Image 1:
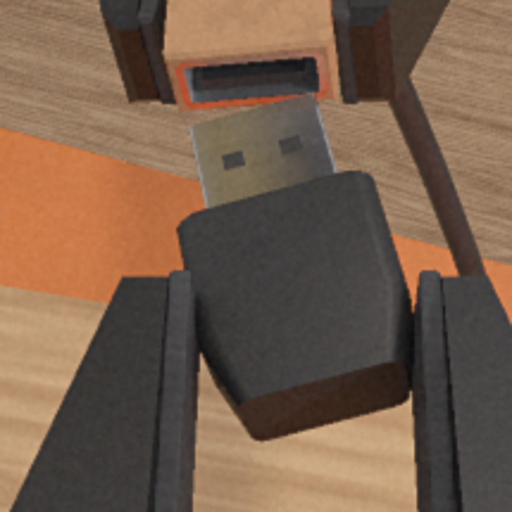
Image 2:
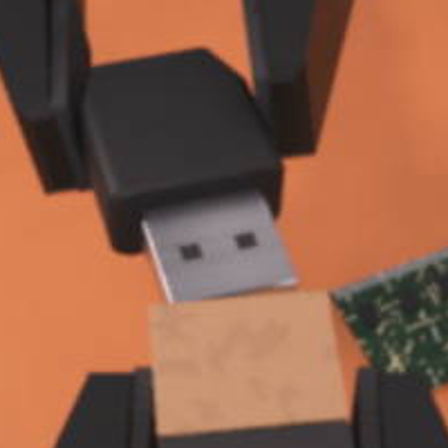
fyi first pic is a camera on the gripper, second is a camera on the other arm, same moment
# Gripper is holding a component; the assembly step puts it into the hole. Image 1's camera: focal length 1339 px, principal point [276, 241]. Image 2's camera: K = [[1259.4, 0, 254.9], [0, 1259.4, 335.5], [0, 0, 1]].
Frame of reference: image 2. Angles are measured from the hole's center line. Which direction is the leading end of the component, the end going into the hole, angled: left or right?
right
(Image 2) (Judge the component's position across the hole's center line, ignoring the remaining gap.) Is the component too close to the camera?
No.
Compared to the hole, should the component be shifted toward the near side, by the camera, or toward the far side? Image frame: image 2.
Toward the near side, 2.6 mm.
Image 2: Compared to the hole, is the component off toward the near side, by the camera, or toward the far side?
Toward the far side, 2.6 mm.
